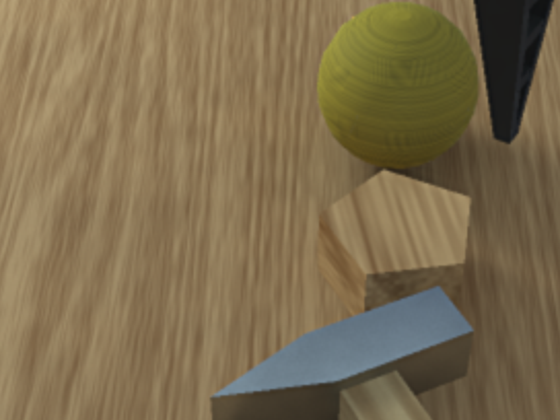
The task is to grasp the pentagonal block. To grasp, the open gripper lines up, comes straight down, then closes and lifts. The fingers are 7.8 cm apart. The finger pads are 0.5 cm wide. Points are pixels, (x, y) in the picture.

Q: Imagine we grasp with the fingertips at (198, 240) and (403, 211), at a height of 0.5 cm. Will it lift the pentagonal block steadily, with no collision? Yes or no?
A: No
